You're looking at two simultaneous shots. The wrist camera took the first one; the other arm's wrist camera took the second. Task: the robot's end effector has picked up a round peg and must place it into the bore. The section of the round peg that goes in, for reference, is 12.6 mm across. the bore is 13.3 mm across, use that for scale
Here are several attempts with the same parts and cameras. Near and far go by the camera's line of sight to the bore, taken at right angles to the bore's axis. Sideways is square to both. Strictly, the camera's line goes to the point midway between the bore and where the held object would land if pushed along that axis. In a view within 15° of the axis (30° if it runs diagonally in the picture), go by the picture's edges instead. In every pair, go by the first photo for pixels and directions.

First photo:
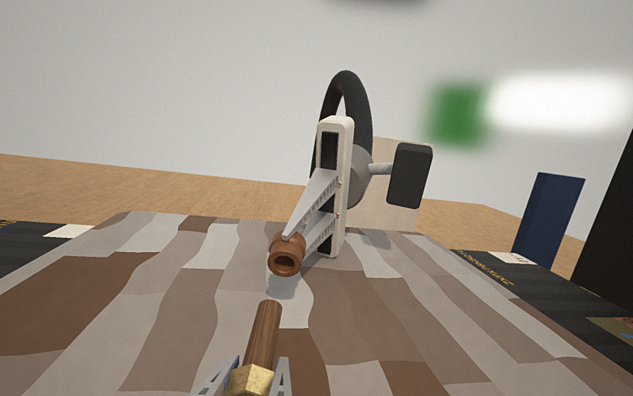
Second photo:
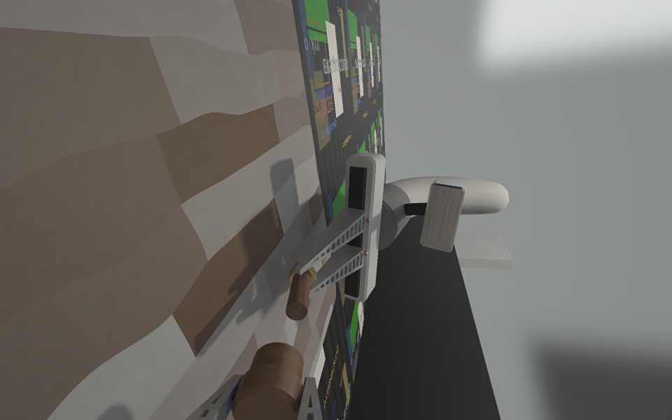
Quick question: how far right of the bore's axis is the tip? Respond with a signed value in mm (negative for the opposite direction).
-1.6
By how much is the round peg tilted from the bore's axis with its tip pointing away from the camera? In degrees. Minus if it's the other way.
-2
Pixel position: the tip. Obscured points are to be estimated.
(270, 307)

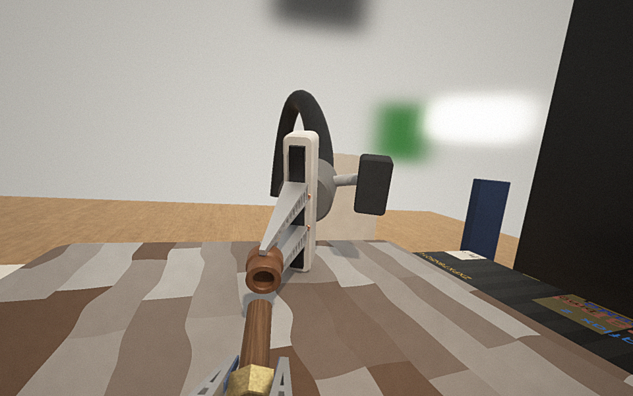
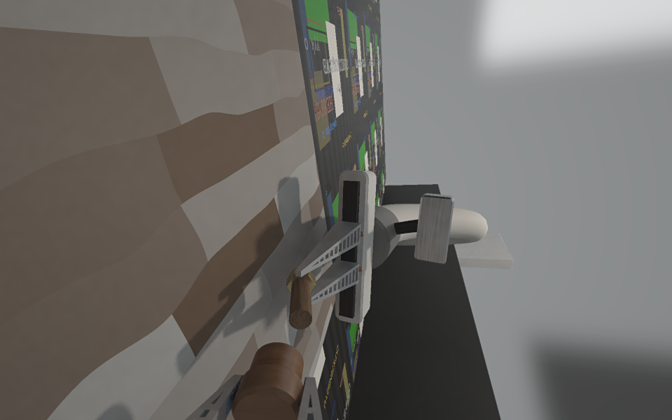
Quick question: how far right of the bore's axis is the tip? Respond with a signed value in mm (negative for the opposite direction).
-0.5
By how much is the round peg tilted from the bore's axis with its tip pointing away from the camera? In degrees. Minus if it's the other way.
-7
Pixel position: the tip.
(259, 307)

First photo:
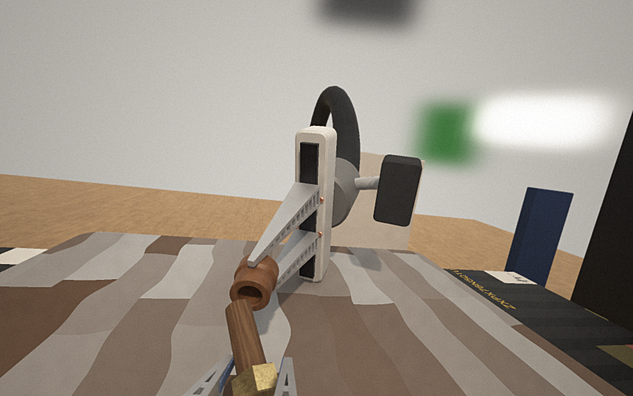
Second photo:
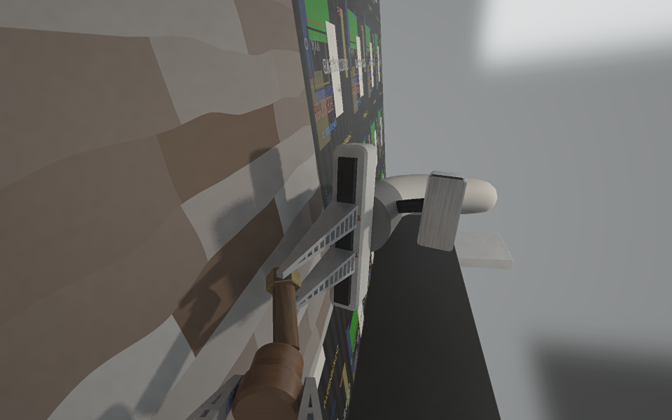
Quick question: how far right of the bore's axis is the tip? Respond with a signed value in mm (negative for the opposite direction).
-3.5
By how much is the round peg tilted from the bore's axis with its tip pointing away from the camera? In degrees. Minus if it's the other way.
-2
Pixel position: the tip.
(238, 307)

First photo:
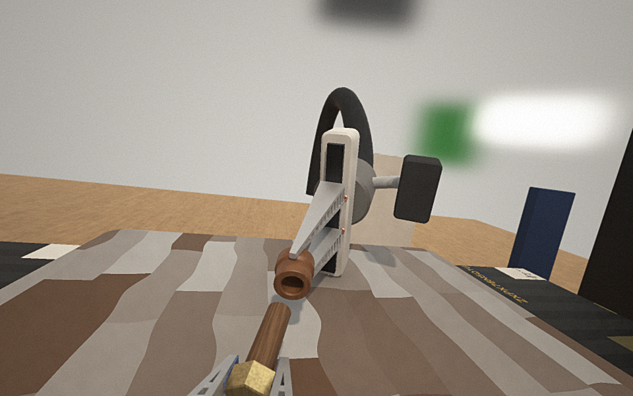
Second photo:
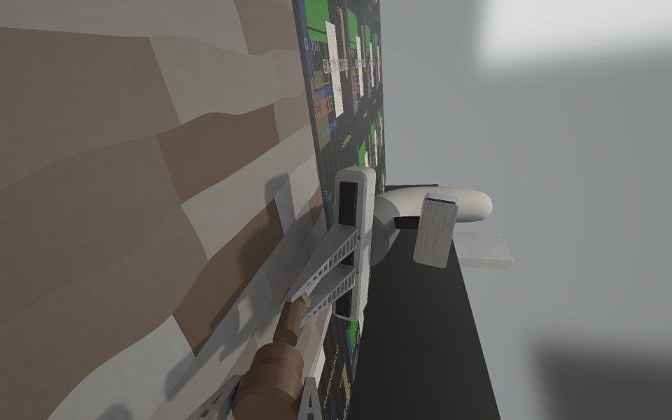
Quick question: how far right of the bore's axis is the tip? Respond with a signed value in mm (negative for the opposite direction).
-4.4
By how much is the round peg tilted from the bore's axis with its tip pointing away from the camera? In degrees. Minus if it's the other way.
-2
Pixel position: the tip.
(279, 311)
